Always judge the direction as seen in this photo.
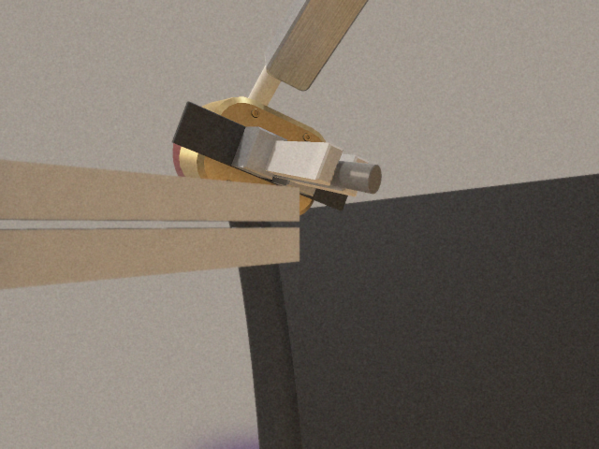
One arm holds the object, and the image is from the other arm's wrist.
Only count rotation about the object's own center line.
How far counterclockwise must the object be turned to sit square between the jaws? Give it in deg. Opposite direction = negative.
-16

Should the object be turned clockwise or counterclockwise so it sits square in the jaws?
Clockwise
